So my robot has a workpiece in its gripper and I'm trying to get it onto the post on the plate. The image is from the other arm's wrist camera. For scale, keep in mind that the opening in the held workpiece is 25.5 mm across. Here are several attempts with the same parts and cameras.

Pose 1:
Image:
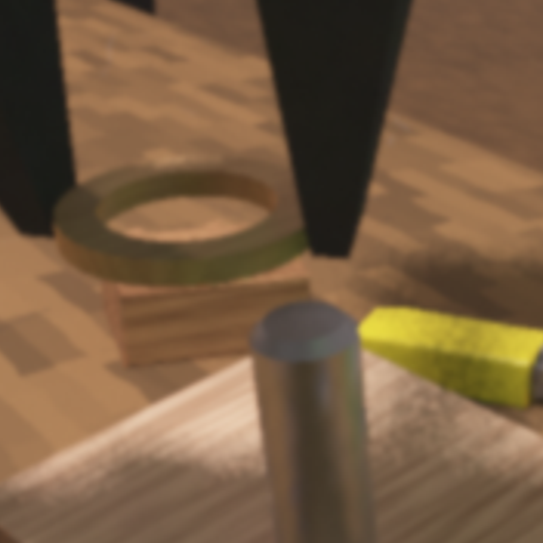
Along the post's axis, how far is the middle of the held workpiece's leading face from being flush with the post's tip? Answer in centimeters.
0.97 cm

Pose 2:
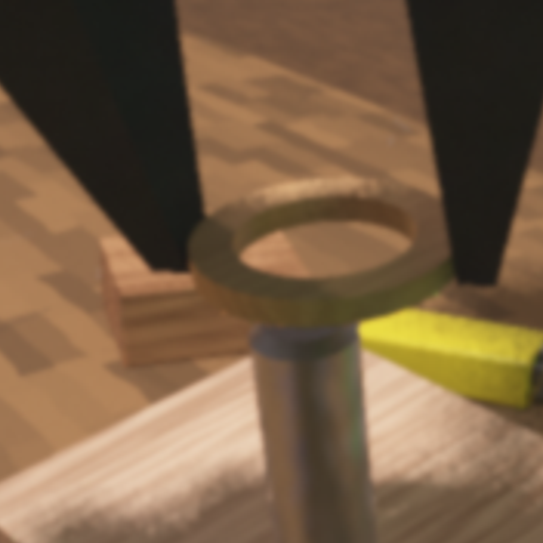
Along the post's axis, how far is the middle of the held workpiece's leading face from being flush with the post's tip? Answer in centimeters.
0.60 cm

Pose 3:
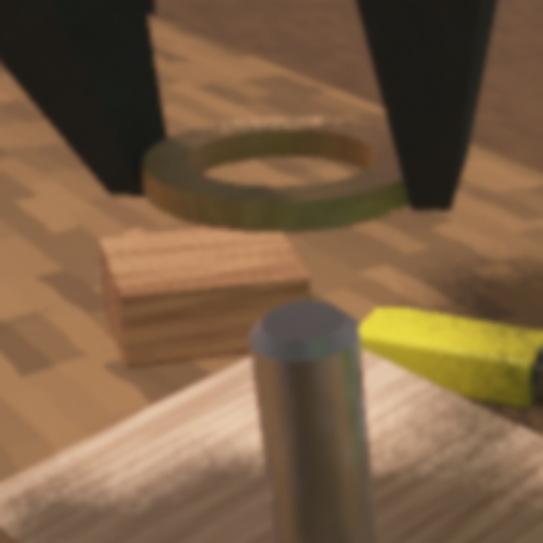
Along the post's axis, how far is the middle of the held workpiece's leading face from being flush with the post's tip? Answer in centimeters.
1.75 cm

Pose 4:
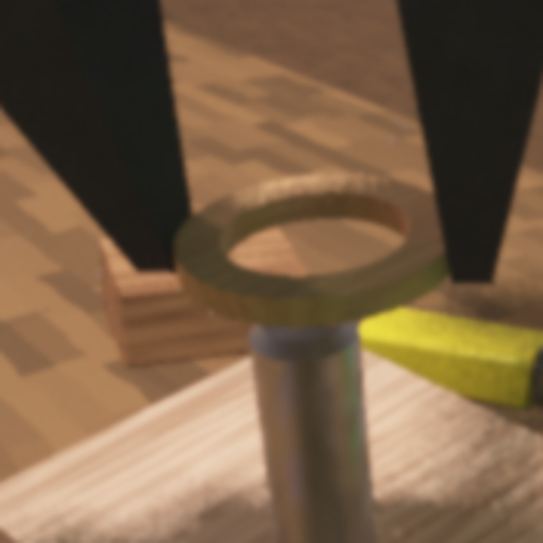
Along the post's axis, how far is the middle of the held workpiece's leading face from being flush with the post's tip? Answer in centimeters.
0.95 cm

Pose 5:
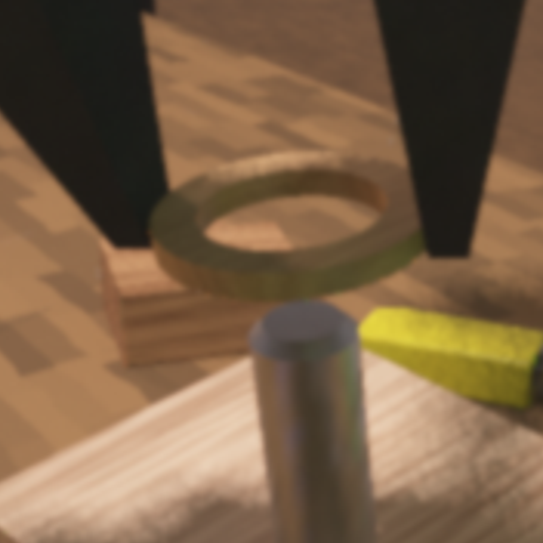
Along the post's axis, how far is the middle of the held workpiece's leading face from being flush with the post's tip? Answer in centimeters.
1.29 cm

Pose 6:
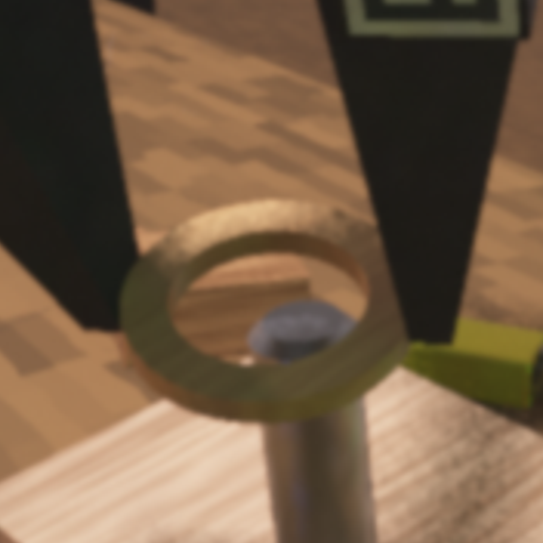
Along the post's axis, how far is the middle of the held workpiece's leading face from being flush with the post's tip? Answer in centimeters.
0.74 cm
